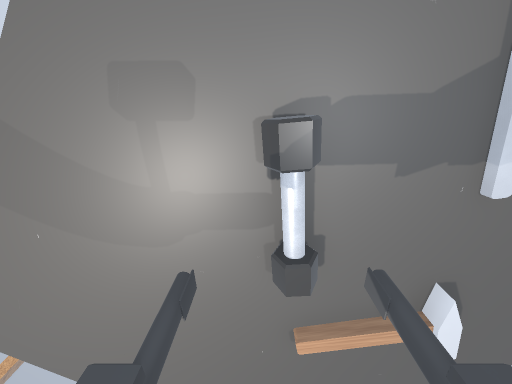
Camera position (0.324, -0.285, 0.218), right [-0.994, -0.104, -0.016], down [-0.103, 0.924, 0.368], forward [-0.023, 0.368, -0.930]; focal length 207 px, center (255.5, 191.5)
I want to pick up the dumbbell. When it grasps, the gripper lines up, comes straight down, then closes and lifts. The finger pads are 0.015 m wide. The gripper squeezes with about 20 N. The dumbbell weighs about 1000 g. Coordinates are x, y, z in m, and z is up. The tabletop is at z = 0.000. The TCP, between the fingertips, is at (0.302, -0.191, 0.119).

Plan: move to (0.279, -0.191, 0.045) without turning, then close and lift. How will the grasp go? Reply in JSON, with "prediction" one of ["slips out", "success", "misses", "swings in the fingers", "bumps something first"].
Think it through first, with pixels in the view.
Open fingertips: (241, 222) and (351, 220)
Their height above the table: 0.045 m
Way in: clear.
Between the pads: nothing. They close 0.010 m short of it.
Answer: {"prediction": "misses"}

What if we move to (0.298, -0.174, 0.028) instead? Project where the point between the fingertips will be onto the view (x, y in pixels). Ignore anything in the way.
(272, 225)

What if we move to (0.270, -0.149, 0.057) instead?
(299, 266)

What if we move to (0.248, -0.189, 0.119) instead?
(364, 288)

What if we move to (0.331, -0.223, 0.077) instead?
(241, 198)

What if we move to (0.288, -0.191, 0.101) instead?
(296, 260)

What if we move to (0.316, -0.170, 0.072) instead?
(254, 253)

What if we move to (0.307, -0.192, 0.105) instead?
(269, 260)
